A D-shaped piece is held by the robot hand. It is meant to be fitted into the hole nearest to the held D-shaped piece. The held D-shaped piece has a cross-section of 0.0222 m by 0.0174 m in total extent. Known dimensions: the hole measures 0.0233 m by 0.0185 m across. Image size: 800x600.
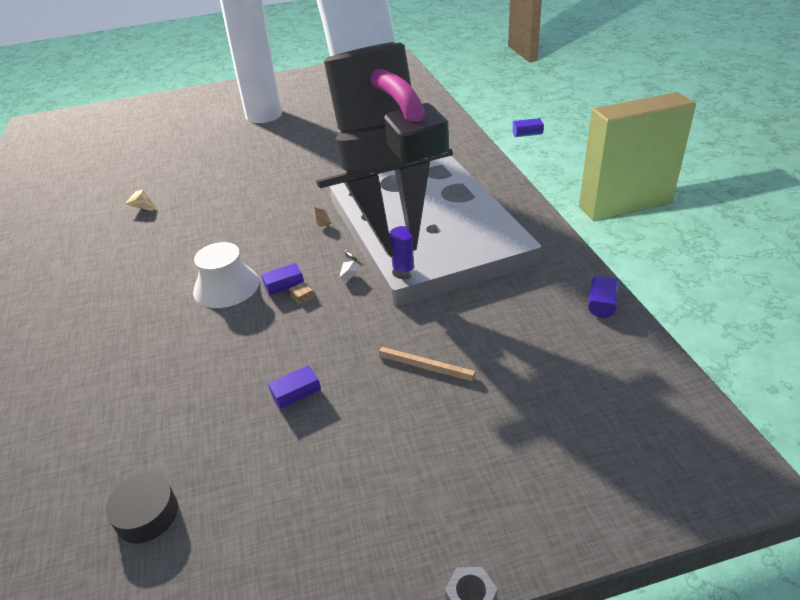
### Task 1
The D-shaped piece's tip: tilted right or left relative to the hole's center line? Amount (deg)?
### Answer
0 degrees

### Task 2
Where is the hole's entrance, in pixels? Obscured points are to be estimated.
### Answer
[404, 271]

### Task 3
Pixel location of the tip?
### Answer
[404, 264]

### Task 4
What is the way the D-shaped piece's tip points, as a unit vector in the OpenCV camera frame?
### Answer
[0.08, 0.77, 0.64]

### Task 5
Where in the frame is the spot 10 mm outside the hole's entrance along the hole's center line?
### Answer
[404, 262]

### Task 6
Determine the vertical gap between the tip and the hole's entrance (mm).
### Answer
7.4 mm

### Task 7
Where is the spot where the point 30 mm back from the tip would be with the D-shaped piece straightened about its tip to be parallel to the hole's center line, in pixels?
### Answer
[402, 237]
